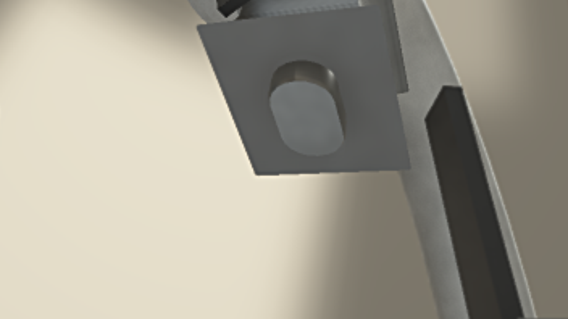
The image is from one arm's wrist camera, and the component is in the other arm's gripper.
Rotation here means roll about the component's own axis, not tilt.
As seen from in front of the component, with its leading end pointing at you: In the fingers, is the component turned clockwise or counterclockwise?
Clockwise
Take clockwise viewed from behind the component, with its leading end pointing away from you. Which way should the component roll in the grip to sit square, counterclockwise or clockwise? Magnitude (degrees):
23° clockwise
